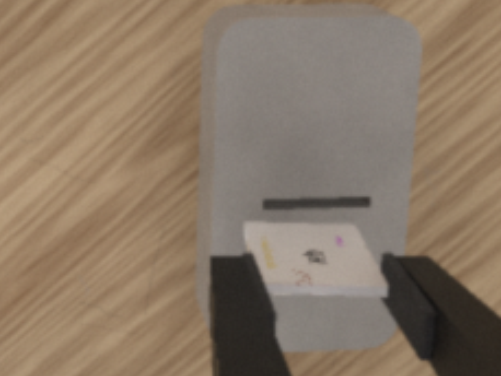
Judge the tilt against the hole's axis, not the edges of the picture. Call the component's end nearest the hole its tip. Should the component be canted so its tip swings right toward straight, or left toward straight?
Left
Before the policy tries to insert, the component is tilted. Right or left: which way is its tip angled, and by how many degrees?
Right, 8 degrees
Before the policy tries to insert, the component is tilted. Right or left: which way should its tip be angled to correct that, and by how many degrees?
Left, 8 degrees
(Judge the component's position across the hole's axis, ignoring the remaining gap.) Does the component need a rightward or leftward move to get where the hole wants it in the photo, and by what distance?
Rightward, 5 mm
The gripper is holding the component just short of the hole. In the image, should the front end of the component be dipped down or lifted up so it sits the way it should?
up
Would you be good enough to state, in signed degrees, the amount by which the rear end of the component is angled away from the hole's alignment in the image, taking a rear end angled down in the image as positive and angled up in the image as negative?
-2°
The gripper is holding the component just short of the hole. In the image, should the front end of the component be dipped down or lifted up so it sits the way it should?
up
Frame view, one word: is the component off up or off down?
down
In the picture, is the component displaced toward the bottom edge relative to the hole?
Yes
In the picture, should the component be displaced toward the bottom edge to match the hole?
No
